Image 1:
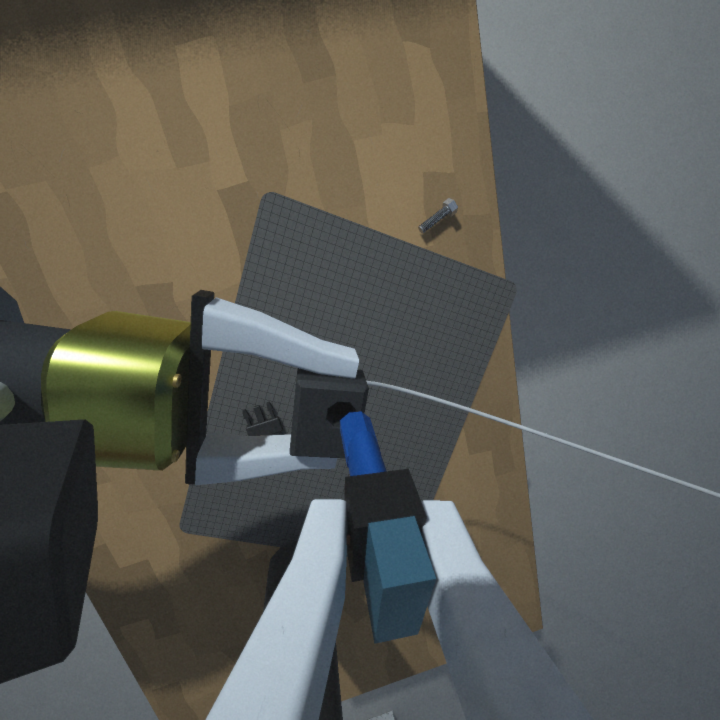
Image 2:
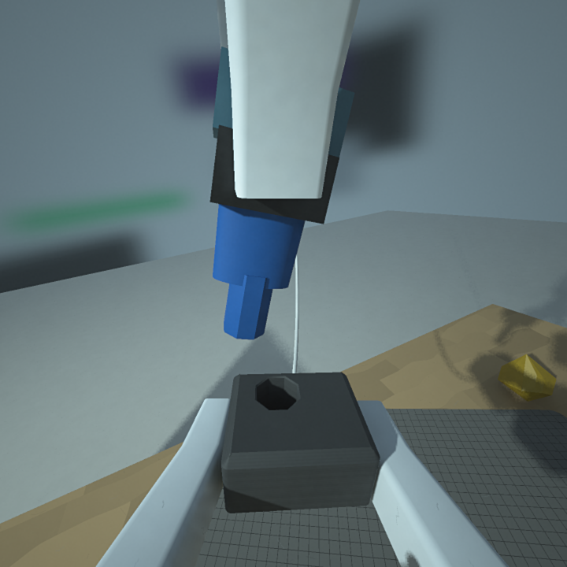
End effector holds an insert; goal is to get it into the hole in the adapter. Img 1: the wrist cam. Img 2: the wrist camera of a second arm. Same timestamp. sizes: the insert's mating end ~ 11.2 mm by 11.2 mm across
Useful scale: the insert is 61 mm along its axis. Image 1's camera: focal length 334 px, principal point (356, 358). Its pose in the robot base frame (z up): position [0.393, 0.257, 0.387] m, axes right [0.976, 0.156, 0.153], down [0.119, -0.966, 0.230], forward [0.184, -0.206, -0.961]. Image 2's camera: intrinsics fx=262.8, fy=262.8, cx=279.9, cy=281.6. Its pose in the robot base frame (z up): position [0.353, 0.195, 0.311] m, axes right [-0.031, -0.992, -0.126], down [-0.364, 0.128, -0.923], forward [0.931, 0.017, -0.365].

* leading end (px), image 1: (354, 422)
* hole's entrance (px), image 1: (341, 415)
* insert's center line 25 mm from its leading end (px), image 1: (368, 478)
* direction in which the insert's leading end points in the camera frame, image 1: [-0.18, -0.53, 0.83]
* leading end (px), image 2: (243, 329)
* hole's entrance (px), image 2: (277, 391)
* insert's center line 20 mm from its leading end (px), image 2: (255, 261)
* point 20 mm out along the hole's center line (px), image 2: (278, 336)
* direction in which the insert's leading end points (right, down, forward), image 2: [-0.19, 0.94, 0.27]
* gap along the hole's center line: 21.3 mm
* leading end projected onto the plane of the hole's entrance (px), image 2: (245, 388)
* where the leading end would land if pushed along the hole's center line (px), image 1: (349, 395)

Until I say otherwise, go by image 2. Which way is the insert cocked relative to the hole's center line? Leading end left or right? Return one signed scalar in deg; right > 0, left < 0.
-10

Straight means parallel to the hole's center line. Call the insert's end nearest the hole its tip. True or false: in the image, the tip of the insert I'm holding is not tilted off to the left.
False

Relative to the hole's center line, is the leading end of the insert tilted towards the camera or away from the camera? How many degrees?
5° towards

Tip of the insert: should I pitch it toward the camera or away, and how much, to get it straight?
Away, 5°

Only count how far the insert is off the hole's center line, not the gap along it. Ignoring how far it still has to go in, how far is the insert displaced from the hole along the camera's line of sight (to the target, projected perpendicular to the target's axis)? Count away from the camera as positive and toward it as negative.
+1.9 mm

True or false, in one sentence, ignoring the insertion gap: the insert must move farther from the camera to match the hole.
False, it must not move farther from the camera.

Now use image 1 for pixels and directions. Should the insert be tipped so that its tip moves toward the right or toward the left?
Its tip should move toward the right.

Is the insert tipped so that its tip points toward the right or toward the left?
Its tip points toward the left.

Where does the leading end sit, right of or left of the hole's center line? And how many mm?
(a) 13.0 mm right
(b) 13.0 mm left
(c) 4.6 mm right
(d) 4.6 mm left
c
